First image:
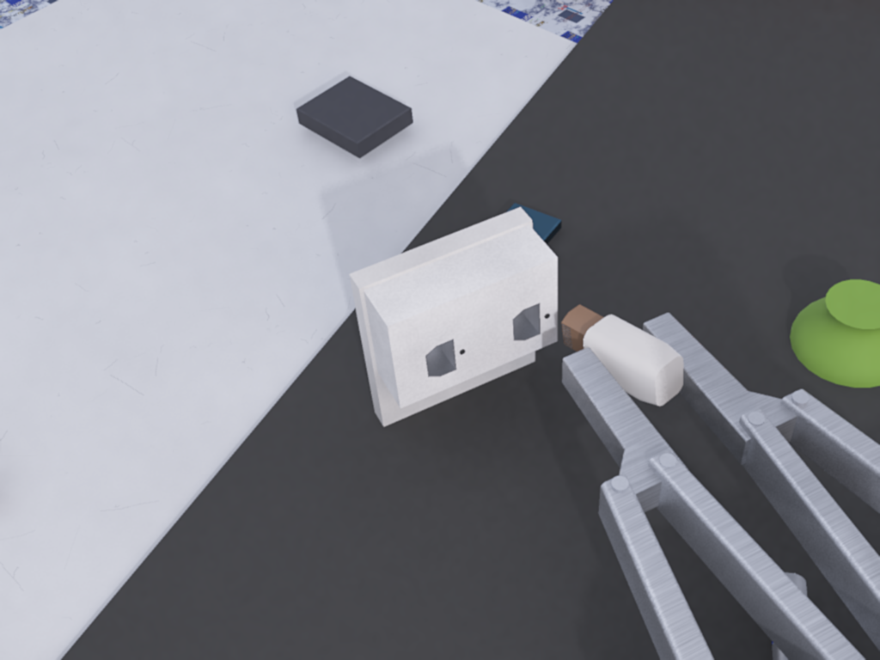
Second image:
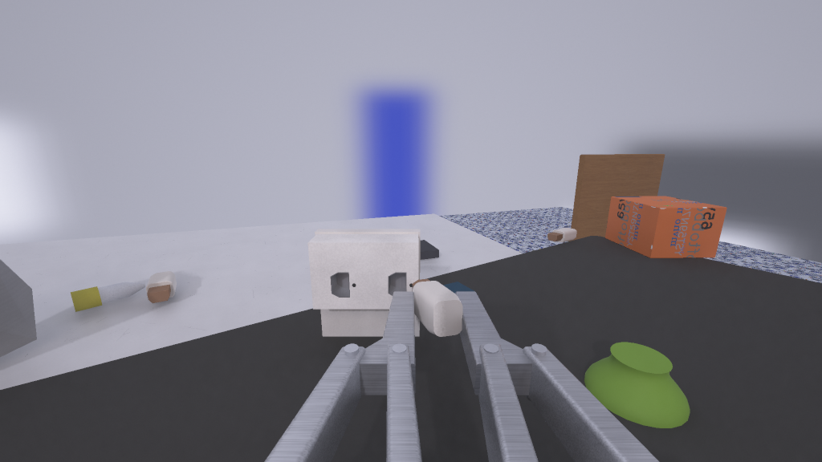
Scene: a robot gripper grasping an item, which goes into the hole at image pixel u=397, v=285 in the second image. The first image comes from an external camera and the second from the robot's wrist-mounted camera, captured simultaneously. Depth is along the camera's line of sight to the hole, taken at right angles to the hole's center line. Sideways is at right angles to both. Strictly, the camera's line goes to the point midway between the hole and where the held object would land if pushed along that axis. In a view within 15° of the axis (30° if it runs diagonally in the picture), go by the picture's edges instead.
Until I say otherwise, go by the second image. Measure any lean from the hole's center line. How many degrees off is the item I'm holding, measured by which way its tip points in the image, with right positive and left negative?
-15°

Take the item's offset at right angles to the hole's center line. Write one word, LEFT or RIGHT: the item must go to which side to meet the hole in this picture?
LEFT

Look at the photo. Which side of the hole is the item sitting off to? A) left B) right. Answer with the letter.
B

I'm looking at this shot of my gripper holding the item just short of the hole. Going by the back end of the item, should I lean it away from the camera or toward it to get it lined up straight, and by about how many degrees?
Away from the camera, 9°
